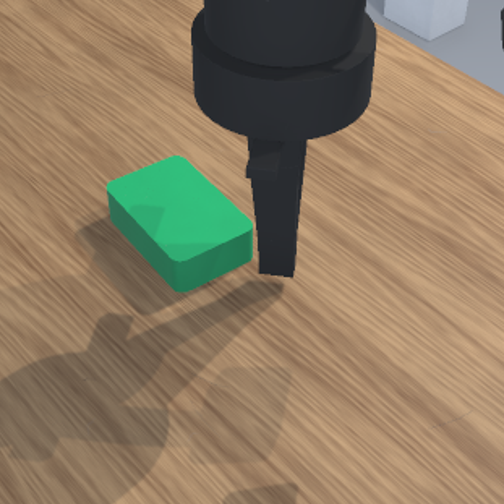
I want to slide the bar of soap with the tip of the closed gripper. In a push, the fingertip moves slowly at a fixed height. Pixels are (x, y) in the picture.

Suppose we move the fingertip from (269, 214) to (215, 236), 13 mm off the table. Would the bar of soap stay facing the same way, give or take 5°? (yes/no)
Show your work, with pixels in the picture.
In the picture, it goes mostly left.
The center of mass is at (179, 221).
The push's line passes below the center of mass.
Pushing left, below the center of mass, turns it clockwise.
Answer: no
